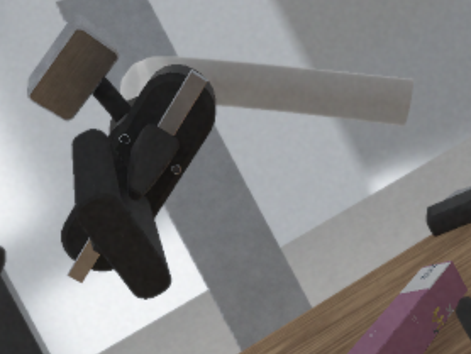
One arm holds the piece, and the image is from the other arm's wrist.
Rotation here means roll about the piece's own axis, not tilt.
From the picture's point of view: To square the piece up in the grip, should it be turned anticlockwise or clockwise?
anticlockwise
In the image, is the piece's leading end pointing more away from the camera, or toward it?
toward
